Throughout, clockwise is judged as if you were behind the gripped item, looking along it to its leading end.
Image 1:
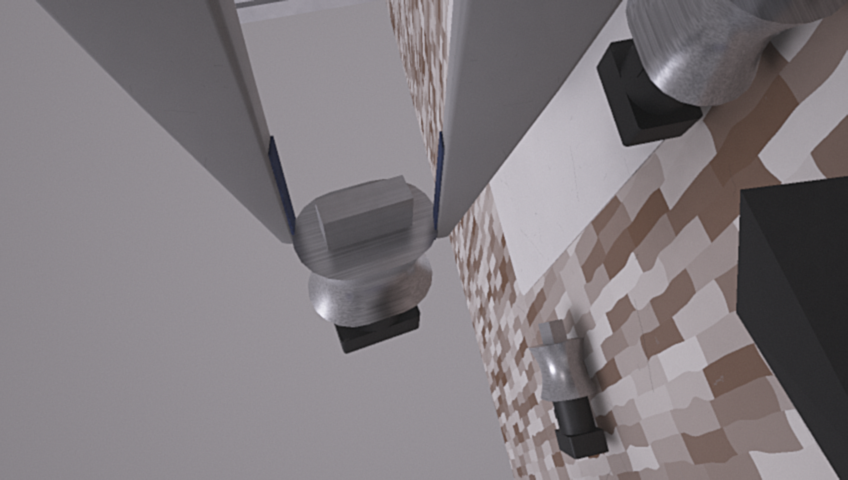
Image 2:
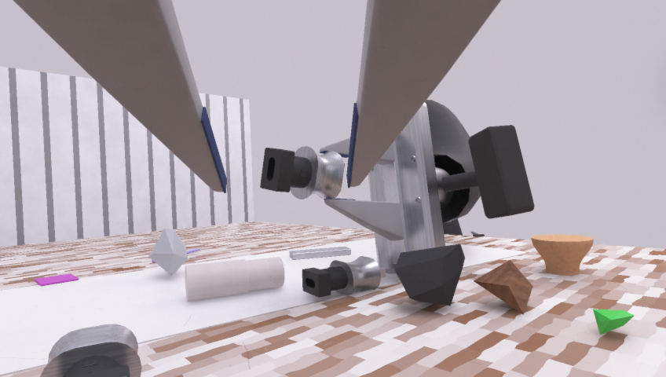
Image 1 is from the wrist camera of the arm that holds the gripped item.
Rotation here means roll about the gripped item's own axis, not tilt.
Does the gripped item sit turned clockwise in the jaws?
no
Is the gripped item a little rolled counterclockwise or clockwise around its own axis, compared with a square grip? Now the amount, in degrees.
18° counterclockwise
